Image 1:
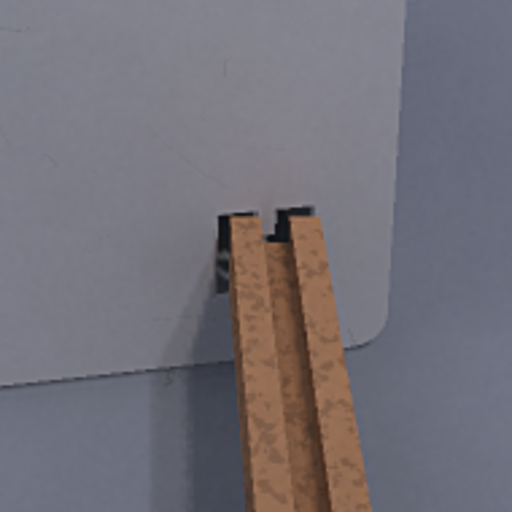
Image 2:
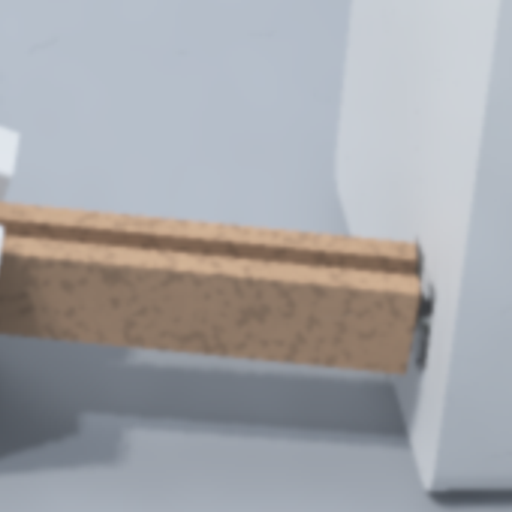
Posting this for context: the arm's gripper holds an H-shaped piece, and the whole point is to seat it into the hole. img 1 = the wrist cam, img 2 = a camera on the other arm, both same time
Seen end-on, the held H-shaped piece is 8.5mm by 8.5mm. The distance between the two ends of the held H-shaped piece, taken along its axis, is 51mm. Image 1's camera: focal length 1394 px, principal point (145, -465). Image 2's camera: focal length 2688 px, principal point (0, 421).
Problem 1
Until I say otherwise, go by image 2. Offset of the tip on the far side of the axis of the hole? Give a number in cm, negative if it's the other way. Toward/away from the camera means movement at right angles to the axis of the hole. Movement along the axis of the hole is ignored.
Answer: -0.1
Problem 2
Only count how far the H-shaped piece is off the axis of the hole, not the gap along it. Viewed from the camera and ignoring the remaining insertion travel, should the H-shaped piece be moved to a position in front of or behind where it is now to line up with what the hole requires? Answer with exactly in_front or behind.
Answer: behind
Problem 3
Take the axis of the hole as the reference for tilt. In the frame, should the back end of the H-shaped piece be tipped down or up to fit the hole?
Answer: down
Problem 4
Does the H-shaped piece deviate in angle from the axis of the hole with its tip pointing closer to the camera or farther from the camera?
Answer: Closer
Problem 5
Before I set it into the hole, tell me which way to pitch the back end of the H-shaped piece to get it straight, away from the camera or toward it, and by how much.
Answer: Toward the camera by 5°
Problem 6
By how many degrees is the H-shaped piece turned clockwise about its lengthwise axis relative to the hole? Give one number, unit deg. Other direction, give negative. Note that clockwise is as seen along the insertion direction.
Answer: 0
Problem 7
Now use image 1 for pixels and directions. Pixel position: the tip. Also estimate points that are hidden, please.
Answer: (274, 253)
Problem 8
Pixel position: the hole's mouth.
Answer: (264, 253)
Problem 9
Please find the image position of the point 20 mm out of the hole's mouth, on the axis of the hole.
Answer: (317, 436)
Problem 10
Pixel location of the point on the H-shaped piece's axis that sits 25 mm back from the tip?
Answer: (303, 486)
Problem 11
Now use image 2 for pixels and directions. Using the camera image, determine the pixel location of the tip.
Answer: (411, 308)
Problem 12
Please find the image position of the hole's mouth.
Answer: (419, 309)
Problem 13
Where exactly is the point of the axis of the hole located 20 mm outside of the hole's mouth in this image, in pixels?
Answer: (194, 312)
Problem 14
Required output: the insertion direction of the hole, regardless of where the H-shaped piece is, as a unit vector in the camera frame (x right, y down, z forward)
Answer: [1.00, -0.01, 0.05]
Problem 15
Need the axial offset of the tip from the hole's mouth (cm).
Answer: 0.1 cm
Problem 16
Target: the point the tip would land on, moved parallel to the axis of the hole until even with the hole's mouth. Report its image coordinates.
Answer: (421, 308)
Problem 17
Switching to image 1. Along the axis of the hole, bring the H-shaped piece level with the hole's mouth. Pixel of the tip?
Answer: (272, 247)
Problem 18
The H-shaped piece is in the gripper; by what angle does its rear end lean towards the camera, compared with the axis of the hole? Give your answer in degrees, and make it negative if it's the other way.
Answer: 4
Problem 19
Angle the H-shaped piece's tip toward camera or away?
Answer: toward
